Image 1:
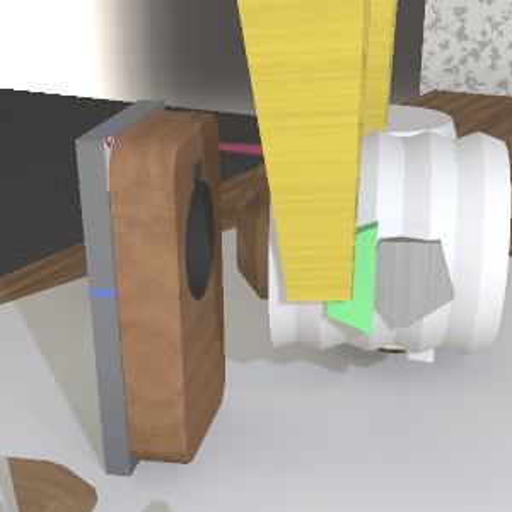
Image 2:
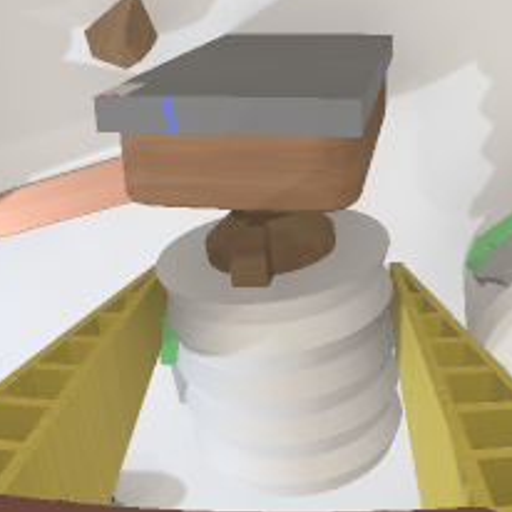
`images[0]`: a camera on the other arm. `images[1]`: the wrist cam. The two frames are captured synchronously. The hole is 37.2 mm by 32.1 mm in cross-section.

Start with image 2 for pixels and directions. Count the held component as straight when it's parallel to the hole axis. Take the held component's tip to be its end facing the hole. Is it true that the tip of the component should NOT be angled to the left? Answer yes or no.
yes
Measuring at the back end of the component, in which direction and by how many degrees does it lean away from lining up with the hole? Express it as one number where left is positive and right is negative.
-5°
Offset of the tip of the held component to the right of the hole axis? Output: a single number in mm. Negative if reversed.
0.9
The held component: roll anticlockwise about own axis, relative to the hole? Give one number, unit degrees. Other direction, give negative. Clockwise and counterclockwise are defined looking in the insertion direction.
0
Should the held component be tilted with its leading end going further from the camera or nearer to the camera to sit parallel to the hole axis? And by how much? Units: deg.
Nearer, 1°
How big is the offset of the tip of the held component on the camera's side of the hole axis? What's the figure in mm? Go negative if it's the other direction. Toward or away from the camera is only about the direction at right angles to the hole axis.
0.9
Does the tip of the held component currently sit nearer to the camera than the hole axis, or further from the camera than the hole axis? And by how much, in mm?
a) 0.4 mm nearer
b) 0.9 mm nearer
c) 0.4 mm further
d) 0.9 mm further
b
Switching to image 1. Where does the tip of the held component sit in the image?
(240, 239)
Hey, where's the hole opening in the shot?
(200, 240)
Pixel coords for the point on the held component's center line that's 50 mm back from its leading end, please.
(427, 244)
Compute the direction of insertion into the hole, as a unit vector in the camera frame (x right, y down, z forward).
[-0.98, -0.08, 0.16]
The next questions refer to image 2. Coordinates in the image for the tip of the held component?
(265, 208)
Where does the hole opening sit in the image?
(260, 164)
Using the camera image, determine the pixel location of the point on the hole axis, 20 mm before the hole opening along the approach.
(264, 242)
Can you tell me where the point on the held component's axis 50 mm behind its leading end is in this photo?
(292, 381)
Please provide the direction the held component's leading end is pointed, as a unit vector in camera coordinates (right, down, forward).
[-0.09, -0.94, -0.33]
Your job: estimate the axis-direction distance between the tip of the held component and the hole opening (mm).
10.7 mm
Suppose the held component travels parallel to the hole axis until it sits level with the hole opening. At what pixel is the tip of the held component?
(263, 165)
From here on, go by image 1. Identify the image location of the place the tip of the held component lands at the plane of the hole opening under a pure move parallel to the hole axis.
(201, 237)
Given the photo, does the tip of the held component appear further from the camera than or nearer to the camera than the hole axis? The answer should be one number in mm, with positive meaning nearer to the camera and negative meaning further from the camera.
-0.8
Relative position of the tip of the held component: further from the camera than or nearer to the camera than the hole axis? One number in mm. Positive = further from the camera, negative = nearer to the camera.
0.8
